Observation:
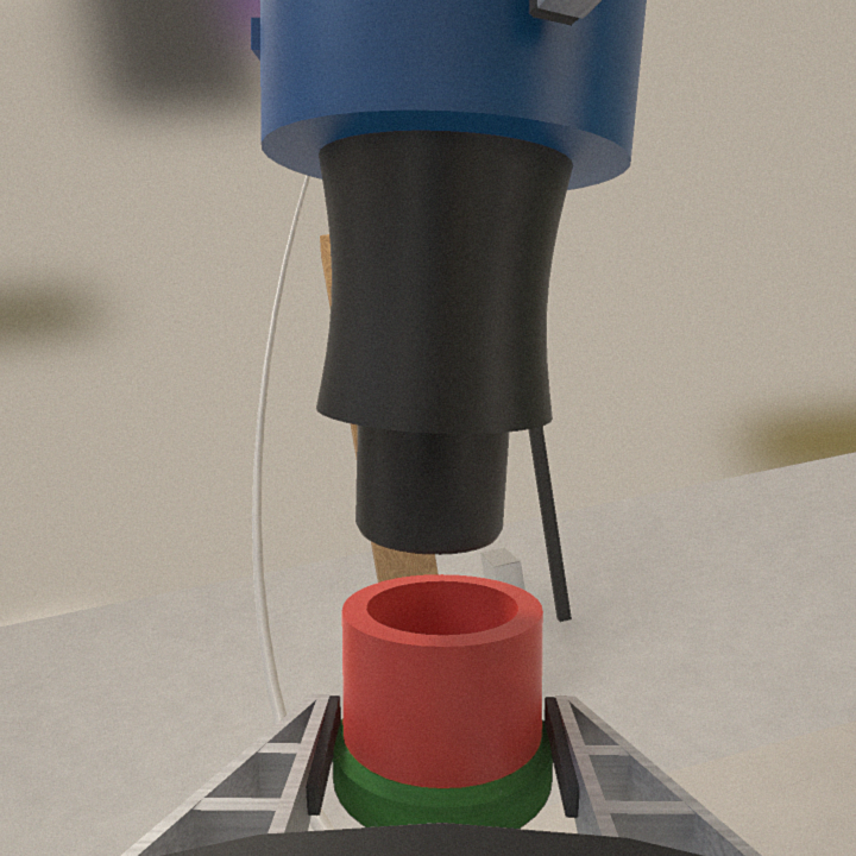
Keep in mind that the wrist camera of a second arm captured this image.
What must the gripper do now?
Tilt the grasped piece's back end 3° left and 7° to the far side, pivoting on its tip. Move the grasped piece 1.7 mm right and 0.7 mm to the far side. Then slide it straight in.

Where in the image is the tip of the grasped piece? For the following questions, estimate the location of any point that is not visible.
(429, 527)

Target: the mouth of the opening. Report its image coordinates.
(442, 604)

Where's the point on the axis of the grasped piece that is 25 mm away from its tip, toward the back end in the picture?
(437, 336)

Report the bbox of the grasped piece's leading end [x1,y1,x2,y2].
[359, 505, 498, 554]

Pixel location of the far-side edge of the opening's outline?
(441, 581)

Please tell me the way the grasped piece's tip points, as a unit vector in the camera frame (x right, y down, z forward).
[-0.04, 0.98, 0.19]

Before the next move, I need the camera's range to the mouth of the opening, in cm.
8.7 cm

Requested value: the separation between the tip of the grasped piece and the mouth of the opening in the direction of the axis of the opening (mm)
10.7

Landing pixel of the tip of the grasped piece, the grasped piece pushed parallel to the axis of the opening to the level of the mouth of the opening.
(429, 606)

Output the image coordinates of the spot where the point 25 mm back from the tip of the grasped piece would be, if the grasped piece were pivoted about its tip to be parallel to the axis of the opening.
(428, 336)

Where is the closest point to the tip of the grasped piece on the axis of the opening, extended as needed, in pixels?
(442, 526)
